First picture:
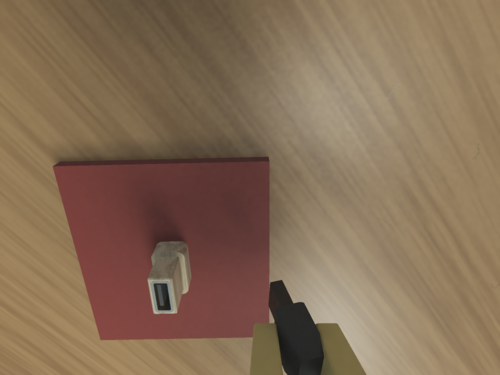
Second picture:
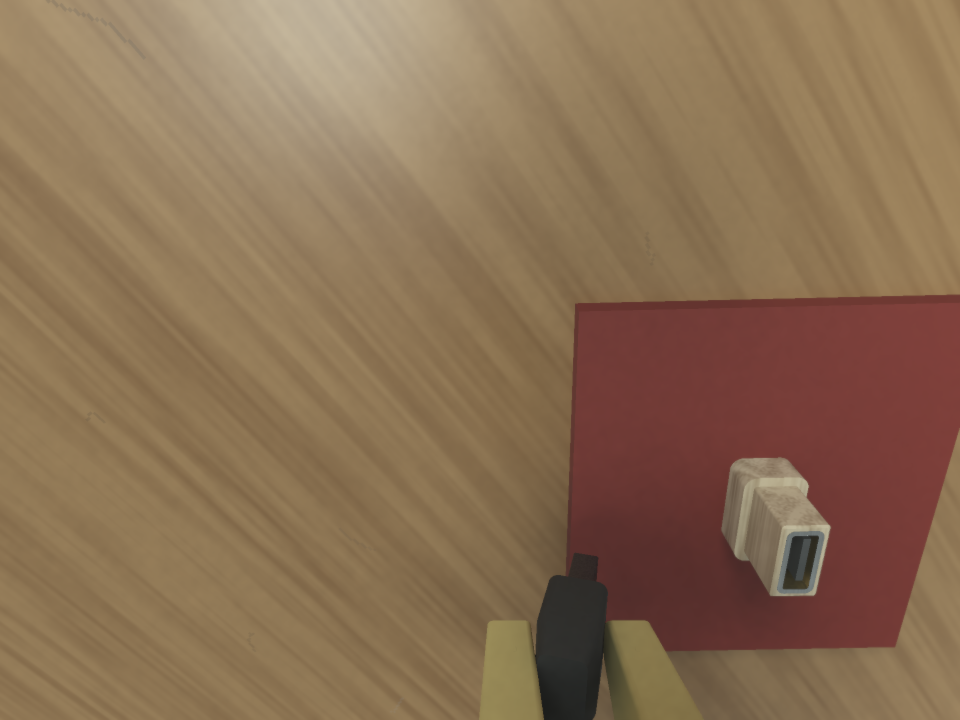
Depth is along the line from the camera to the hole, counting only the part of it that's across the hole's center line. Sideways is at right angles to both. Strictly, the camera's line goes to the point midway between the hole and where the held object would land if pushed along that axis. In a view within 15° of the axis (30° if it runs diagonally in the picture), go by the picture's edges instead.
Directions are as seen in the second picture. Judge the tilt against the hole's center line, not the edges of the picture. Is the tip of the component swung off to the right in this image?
Yes.
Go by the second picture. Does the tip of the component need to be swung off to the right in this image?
No.
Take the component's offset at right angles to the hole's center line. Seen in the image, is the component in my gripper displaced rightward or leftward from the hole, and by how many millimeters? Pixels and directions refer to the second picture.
Leftward, 38 mm
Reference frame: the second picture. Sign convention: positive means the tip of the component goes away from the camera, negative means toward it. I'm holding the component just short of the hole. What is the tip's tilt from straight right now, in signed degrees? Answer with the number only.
14
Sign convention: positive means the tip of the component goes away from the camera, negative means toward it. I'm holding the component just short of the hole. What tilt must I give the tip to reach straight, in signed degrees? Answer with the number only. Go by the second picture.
-14
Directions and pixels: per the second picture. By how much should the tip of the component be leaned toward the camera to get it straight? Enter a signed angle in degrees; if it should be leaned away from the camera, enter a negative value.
14°
